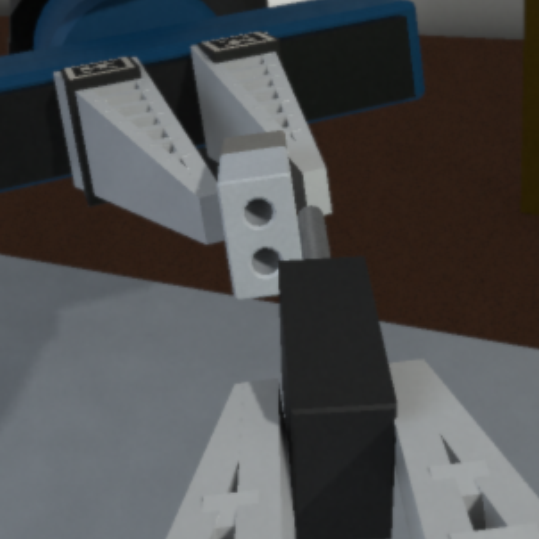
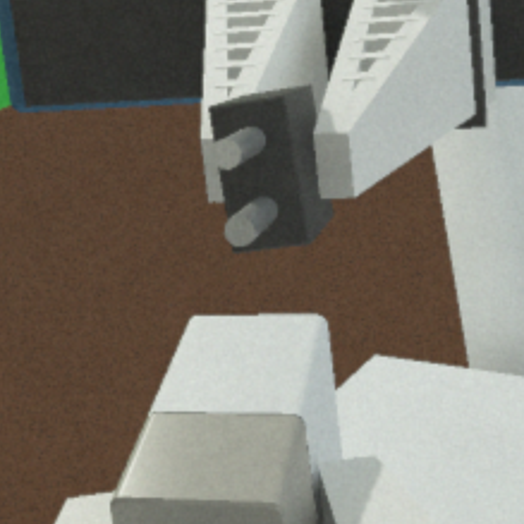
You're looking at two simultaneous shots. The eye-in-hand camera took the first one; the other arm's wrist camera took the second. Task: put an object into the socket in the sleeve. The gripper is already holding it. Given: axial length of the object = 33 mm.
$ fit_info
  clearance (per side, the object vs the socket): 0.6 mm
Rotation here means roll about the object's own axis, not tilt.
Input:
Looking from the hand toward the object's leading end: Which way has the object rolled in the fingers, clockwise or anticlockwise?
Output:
clockwise
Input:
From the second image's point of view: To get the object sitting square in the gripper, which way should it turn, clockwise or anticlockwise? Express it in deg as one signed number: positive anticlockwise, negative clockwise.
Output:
-5.8
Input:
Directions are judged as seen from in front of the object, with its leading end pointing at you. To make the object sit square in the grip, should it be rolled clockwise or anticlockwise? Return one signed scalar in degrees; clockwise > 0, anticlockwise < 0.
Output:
5.8
